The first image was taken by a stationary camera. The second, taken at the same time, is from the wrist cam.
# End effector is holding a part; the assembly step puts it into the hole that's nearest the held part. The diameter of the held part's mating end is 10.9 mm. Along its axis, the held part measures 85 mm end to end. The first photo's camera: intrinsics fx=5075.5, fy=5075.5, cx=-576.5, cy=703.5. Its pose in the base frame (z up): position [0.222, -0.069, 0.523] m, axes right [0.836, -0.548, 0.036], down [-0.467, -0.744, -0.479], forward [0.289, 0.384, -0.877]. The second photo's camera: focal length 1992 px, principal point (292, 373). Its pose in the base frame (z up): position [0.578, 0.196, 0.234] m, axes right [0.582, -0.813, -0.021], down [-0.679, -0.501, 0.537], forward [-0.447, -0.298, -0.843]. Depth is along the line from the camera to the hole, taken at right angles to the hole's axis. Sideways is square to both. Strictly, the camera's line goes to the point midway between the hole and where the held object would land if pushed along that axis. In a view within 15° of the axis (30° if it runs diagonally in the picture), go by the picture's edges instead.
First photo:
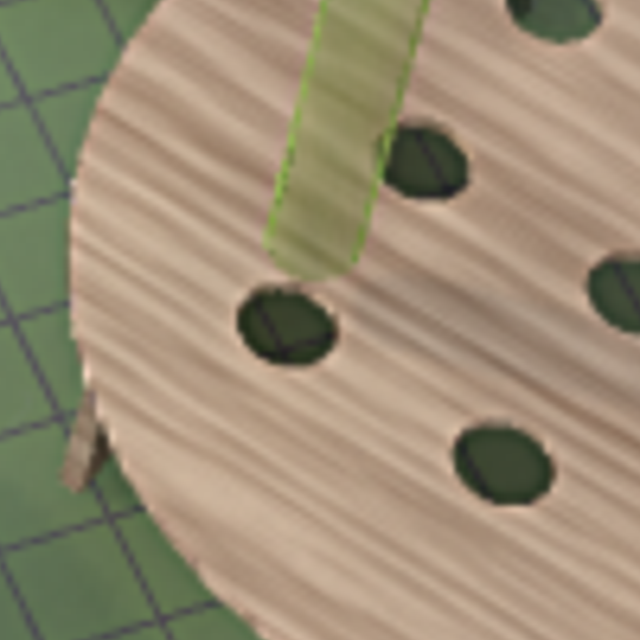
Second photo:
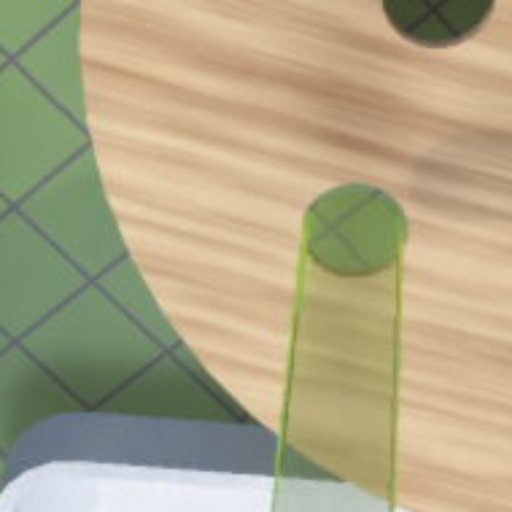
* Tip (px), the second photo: (352, 230)
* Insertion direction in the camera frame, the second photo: [0.02, -0.54, 0.84]
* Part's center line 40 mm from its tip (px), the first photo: (363, 47)

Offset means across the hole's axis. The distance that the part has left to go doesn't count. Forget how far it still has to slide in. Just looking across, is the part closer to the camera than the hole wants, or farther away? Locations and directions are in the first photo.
farther away

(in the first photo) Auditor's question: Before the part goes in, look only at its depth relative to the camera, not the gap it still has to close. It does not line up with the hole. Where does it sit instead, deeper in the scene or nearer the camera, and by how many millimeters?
Deeper in the scene, 5.0 mm

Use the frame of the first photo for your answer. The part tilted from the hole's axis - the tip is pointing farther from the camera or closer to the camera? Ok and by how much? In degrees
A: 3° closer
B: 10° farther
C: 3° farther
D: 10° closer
C

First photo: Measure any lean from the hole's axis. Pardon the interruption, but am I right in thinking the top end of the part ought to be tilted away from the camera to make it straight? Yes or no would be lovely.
Yes
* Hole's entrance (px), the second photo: (354, 231)
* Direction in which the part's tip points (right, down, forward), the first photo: [0.02, 0.44, 0.90]

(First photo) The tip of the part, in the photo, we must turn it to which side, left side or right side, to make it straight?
left

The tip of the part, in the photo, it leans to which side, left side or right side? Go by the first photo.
right
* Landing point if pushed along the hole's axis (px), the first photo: (297, 289)
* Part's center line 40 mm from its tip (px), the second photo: (336, 463)
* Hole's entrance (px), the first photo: (288, 324)
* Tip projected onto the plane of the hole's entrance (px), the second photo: (352, 191)
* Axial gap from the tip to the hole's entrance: 9.1 mm
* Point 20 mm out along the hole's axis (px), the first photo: (321, 225)
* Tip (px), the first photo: (312, 245)
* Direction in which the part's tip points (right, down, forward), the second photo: [0.06, -0.58, 0.81]
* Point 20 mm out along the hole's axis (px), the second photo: (355, 323)
